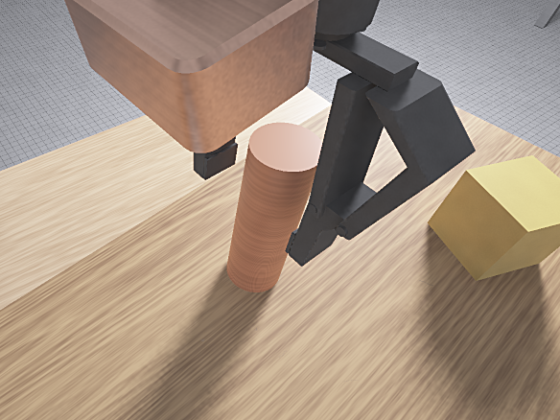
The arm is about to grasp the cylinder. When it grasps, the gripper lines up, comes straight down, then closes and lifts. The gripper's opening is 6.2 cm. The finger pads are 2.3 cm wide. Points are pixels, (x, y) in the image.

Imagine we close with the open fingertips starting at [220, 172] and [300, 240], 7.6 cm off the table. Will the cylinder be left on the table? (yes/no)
no
